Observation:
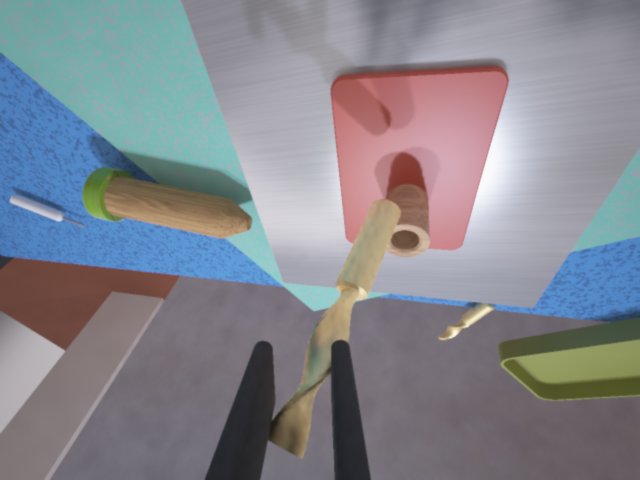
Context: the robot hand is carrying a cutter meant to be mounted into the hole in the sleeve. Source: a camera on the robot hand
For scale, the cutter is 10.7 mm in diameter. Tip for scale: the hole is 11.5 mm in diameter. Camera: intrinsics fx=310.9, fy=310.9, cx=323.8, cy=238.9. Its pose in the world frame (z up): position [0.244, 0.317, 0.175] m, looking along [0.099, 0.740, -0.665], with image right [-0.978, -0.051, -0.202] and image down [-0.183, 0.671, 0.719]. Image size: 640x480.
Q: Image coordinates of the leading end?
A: (387, 207)

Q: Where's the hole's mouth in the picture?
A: (404, 241)

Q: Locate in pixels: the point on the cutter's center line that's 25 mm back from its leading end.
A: (362, 264)

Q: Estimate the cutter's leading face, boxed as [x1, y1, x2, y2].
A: [375, 199, 398, 215]

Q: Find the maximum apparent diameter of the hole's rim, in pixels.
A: 29 px

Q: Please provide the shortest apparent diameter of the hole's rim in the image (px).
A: 19 px

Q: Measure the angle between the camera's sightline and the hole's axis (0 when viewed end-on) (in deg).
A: 46.4°

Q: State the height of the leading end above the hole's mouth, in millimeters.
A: 3 mm

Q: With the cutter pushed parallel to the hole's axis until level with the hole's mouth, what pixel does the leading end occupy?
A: (387, 202)

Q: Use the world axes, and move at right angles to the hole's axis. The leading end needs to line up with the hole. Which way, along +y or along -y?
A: +y

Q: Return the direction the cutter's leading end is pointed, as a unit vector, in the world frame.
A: [-0.22, -0.21, -0.95]

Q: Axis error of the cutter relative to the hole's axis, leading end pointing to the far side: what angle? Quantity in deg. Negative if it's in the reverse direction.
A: -10.0

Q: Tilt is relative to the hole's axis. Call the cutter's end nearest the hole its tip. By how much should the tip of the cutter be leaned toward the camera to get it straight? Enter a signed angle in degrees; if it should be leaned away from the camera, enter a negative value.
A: -10.0°

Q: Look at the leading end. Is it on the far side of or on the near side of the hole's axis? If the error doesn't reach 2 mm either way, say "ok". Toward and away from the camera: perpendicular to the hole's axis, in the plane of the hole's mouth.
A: Near side

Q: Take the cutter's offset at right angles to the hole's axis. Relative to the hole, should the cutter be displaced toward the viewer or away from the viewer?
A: Away from the viewer

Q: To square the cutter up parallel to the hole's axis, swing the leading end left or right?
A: Left

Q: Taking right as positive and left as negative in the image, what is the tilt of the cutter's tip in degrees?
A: 14.3°

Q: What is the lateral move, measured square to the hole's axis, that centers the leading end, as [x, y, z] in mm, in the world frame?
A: [-10.7, 18.6, 0.0]

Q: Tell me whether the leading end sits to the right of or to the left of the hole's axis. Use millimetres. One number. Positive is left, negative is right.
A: +7

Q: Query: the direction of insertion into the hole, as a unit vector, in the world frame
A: [0.00, 0.00, -1.00]
